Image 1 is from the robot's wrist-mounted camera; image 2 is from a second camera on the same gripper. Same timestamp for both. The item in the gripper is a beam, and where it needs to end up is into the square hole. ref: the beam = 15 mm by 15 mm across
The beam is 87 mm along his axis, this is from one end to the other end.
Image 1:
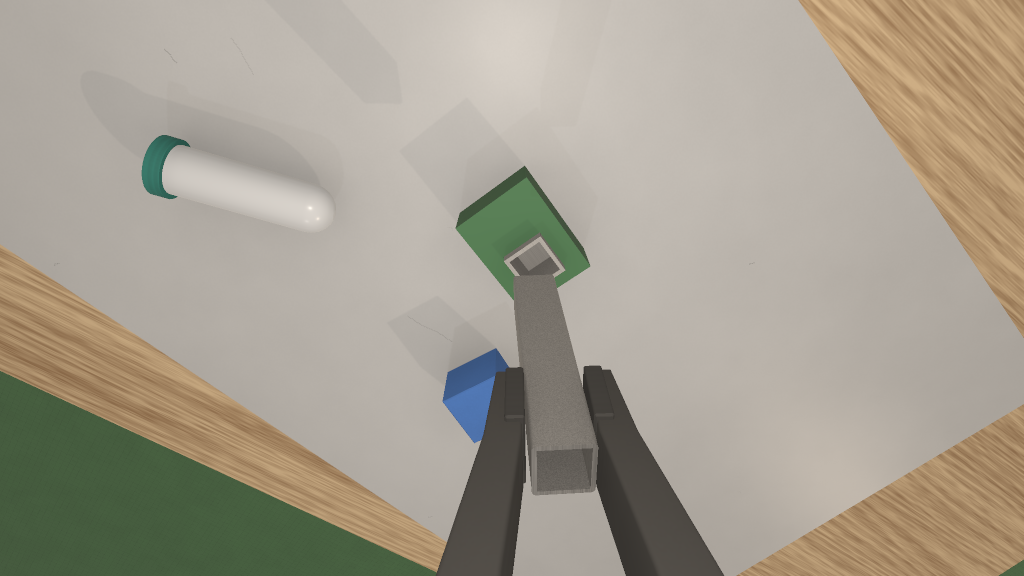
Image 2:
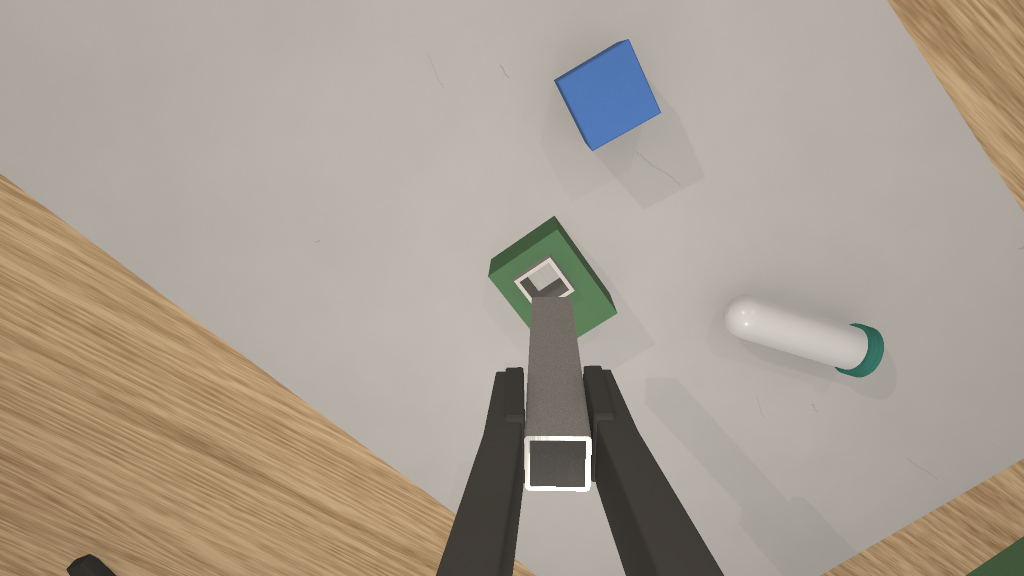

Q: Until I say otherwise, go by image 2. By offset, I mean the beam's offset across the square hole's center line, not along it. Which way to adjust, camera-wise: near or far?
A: Near.

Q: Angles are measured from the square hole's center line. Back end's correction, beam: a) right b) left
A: a

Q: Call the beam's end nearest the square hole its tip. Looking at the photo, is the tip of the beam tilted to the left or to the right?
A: To the right.

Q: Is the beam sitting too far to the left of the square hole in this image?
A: No

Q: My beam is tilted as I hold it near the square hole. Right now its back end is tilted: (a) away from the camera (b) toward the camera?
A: b

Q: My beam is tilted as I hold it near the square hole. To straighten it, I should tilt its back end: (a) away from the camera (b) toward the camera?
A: a

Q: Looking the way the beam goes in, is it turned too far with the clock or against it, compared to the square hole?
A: With it

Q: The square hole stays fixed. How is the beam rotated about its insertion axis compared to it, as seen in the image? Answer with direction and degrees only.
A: clockwise 35 degrees
